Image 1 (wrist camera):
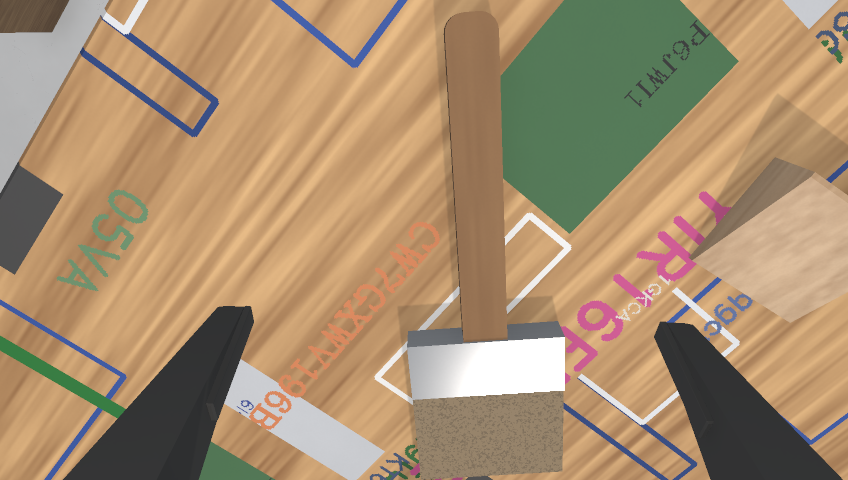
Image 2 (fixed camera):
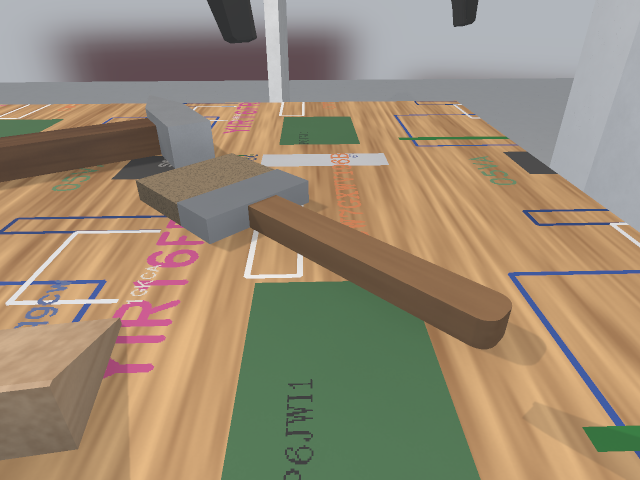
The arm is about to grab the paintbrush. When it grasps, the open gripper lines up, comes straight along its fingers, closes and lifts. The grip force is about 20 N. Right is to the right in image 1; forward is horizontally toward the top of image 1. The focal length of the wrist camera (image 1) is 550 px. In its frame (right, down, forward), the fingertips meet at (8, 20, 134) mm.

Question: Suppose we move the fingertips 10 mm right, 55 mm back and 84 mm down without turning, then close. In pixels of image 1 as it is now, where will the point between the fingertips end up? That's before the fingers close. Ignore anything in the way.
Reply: (465, 337)

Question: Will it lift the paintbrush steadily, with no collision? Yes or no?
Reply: Yes
